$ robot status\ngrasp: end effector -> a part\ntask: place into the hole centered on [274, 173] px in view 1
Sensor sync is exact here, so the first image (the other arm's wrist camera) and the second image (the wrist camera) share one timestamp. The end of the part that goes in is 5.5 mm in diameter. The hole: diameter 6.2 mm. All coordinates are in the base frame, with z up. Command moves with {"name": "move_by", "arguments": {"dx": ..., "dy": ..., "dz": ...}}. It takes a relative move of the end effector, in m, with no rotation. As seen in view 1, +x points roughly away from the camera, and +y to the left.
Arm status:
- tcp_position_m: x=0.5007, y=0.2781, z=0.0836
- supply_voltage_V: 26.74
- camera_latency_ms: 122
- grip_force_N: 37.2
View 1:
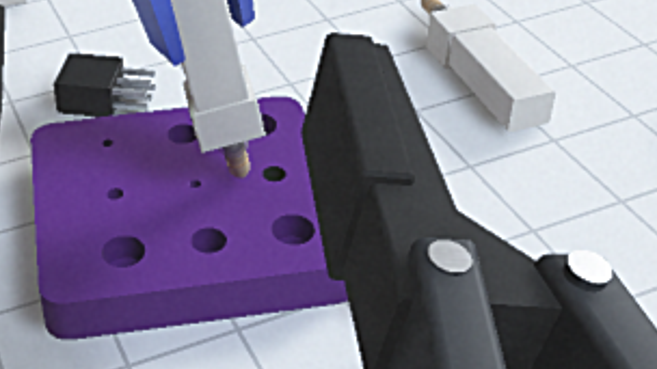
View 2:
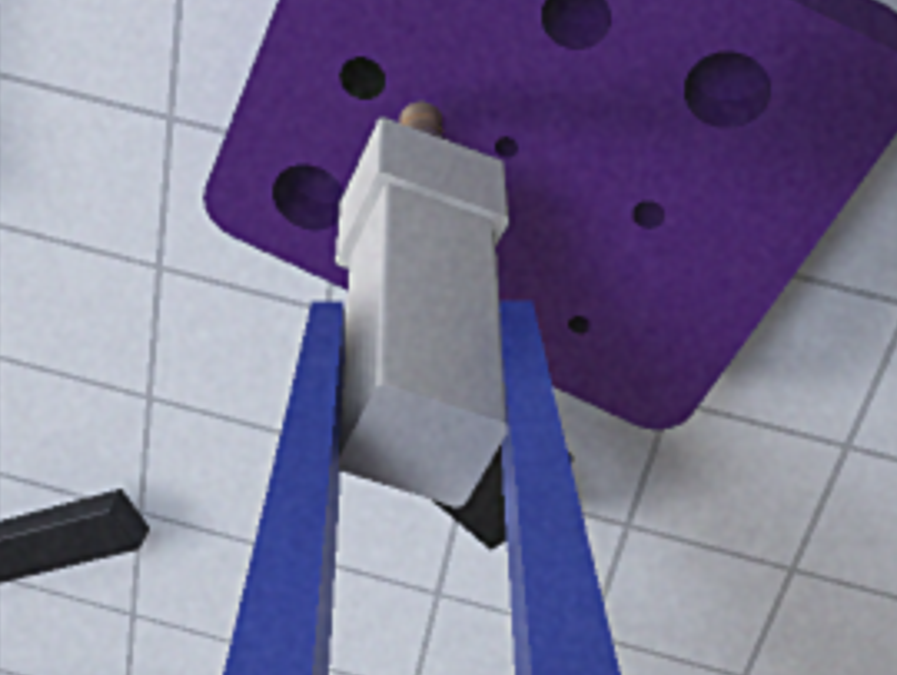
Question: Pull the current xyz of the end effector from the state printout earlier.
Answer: x=0.5007, y=0.2781, z=0.0836
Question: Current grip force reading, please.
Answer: 37.2 N
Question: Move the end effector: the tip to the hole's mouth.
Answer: {"name": "move_by", "arguments": {"dx": 0.0014, "dy": -0.0086, "dz": -0.0016}}
